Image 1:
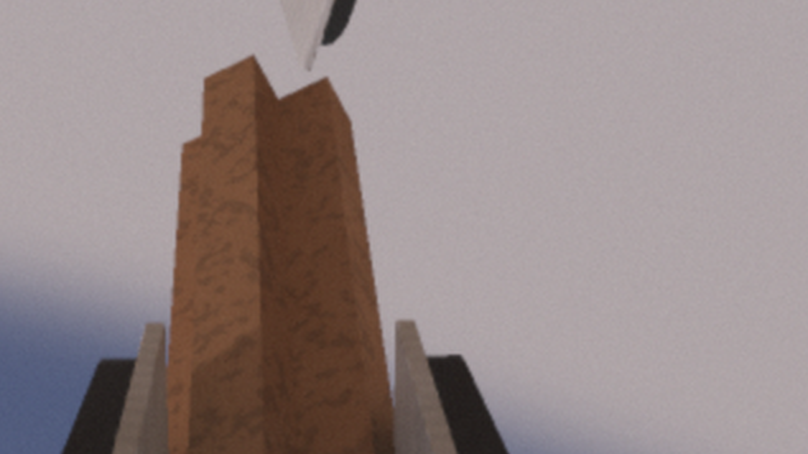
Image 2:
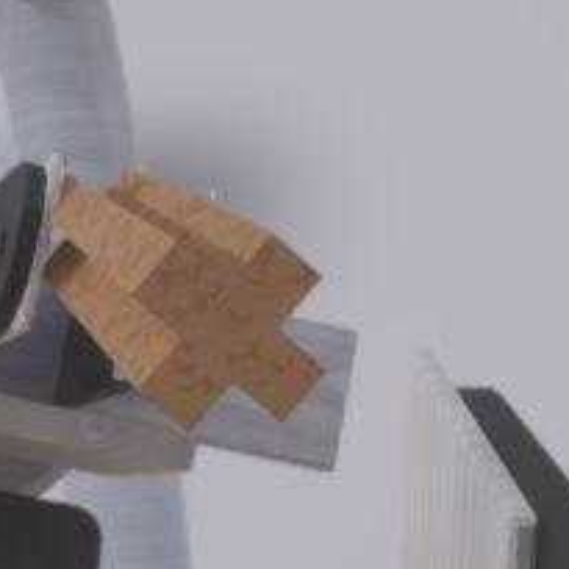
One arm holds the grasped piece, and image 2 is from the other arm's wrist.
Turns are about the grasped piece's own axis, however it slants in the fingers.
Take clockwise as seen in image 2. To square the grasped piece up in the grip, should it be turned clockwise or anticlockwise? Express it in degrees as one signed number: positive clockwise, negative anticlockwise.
-26
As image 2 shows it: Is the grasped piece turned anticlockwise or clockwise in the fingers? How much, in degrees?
clockwise, 26 degrees
